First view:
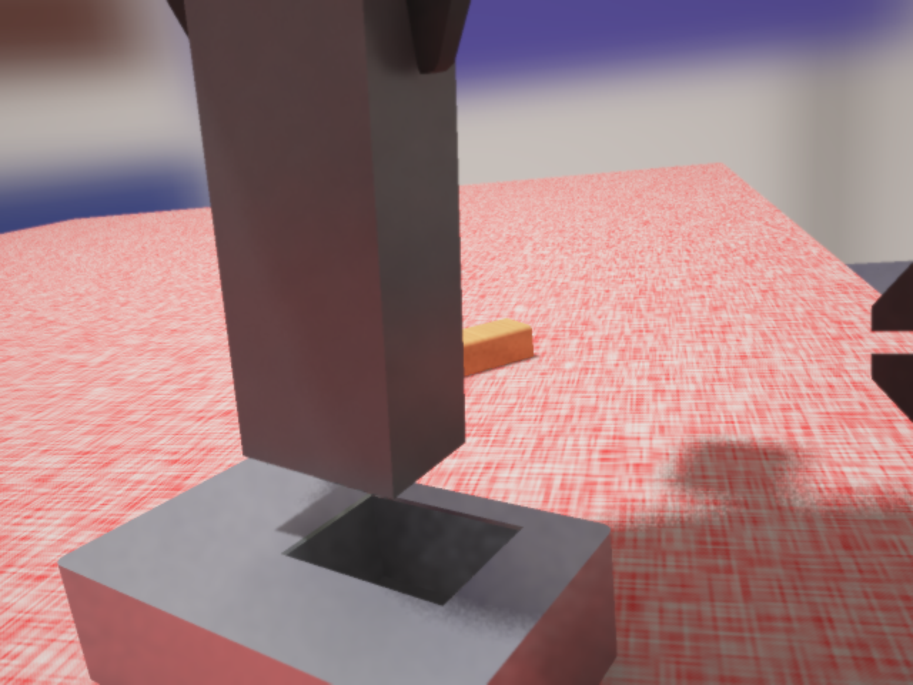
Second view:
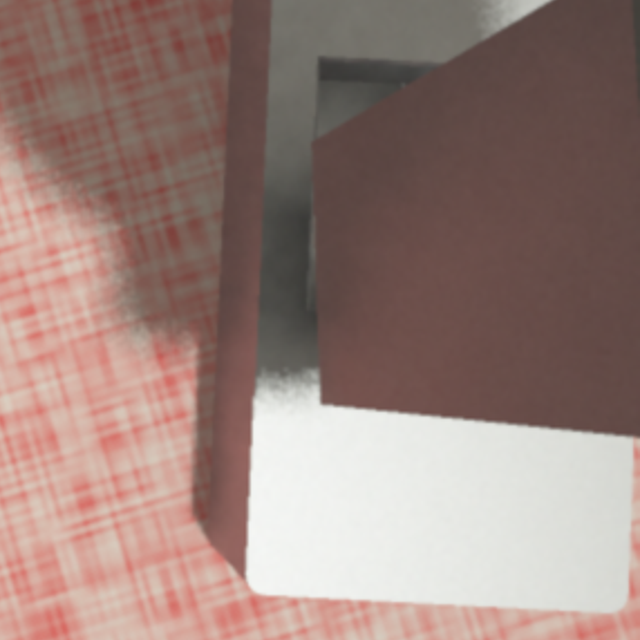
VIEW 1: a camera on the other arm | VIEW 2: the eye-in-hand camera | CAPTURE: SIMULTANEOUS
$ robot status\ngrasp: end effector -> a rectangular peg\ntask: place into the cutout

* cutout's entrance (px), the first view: (401, 540)
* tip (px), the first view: (355, 453)
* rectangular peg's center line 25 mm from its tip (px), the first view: (346, 328)
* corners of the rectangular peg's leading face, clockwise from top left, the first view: (250, 459), (326, 416), (459, 447), (392, 500)
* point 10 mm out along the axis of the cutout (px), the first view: (394, 491)
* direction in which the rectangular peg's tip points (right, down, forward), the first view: [0.03, 0.95, 0.31]
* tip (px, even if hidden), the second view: (405, 272)
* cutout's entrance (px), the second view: (403, 187)
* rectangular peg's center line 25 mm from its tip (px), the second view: (482, 257)
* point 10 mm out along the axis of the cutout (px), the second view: (429, 184)
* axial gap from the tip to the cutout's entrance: 14 mm
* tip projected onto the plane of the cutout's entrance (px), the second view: (371, 271)
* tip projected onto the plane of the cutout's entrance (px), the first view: (365, 517)
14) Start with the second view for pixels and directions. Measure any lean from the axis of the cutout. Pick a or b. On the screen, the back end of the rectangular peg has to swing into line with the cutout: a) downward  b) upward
a
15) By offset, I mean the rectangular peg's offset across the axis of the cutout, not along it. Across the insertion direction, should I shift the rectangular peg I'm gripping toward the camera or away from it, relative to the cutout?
I should shift it away from the camera.
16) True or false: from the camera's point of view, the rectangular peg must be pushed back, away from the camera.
True
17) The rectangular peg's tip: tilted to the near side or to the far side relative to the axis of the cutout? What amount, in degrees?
0 deg
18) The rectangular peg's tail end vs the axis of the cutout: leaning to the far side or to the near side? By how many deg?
0 deg
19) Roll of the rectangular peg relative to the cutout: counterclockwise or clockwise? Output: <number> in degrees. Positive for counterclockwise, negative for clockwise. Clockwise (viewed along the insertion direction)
+3
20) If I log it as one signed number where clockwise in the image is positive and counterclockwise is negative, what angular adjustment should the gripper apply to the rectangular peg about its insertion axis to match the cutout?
3°
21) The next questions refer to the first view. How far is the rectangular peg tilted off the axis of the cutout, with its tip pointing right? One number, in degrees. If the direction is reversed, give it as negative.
-4
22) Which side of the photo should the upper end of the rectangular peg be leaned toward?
The left.
